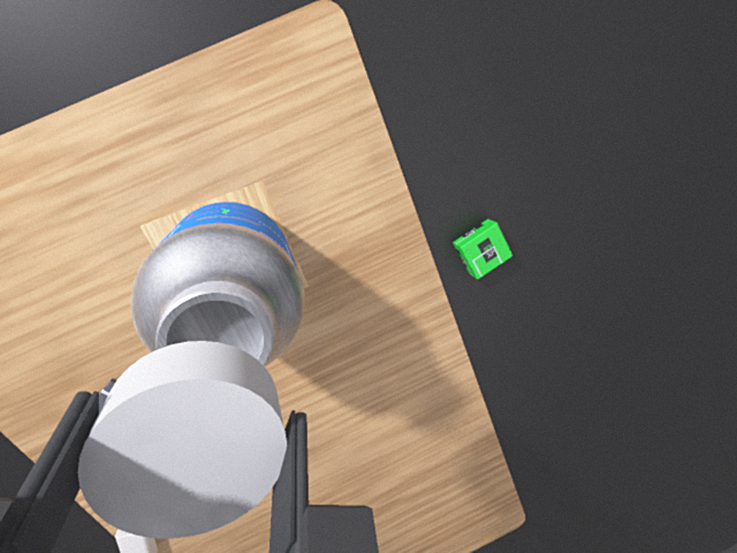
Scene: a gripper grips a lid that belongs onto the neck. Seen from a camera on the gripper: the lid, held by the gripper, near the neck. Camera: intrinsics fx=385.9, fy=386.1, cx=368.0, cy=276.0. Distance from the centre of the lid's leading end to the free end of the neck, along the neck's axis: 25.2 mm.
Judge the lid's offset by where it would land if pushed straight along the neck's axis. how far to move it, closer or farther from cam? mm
closer, 7.9 mm
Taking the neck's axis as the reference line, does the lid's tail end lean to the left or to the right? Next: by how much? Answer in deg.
3 degrees right
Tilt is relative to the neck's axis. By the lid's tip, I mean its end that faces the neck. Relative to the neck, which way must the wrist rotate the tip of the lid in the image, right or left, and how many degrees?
Right, 3 degrees
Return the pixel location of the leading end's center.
(197, 412)
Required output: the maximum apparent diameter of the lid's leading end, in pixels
175
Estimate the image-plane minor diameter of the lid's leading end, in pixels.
135
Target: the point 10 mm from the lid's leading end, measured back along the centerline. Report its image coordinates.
(194, 438)
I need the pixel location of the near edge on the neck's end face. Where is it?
(226, 293)
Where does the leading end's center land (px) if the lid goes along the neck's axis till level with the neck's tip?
(207, 364)
